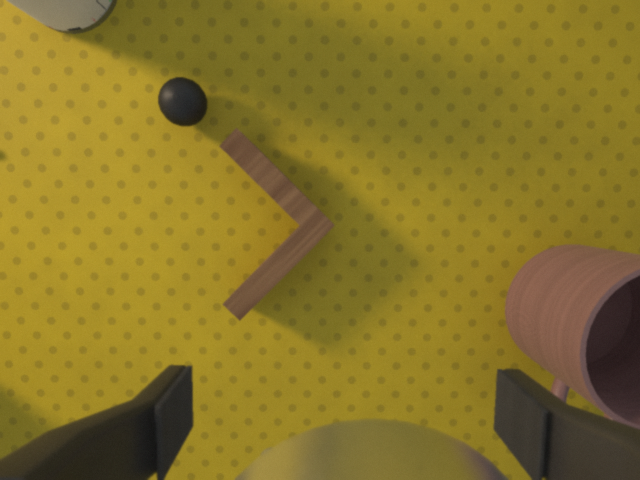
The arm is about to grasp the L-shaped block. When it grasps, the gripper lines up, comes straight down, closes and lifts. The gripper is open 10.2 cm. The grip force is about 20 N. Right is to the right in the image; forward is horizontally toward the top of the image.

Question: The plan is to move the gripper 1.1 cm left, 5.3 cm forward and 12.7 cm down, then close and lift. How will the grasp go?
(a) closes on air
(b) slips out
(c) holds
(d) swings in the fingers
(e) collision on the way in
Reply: c

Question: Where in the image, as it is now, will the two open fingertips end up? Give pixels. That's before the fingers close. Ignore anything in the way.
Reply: (234, 220) and (393, 222)

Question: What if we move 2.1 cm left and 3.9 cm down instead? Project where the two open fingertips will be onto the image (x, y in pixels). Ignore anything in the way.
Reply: (172, 352) and (406, 355)

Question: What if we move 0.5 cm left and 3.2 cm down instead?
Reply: (204, 358) and (447, 361)

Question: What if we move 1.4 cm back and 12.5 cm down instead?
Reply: (253, 322) and (408, 324)

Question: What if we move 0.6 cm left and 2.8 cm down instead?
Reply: (199, 362) and (449, 365)

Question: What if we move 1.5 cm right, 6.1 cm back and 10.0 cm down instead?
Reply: (272, 411) and (441, 413)

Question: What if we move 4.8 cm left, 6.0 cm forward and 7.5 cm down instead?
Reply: (141, 212) and (341, 214)

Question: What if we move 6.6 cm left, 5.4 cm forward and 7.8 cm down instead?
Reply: (108, 223) and (305, 226)
